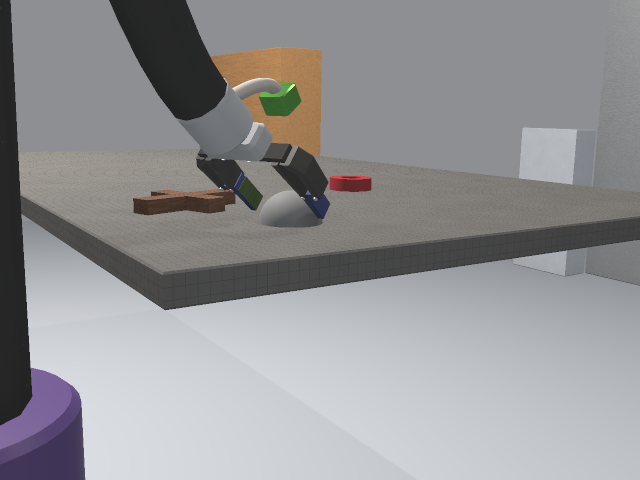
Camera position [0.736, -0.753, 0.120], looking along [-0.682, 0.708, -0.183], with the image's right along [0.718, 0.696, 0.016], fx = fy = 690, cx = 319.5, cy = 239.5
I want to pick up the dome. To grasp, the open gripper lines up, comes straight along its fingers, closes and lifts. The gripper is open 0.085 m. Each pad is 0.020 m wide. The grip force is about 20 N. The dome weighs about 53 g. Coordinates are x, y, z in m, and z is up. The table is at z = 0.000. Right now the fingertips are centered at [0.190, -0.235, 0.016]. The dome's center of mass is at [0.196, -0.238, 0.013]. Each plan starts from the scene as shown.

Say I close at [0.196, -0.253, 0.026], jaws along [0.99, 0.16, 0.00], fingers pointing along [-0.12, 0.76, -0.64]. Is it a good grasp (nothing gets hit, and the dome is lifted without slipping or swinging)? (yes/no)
no

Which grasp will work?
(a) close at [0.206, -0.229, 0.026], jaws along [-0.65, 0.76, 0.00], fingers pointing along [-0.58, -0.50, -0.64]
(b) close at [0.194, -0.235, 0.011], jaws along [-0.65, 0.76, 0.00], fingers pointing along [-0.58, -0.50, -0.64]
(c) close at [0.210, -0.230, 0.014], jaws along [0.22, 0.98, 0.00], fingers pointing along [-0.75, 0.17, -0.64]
(b)

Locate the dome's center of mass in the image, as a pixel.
[290, 210]

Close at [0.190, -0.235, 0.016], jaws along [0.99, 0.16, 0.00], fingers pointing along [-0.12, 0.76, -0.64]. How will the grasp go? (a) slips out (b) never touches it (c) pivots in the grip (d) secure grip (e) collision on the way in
d

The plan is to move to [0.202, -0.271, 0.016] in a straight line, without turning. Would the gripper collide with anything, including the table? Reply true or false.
false
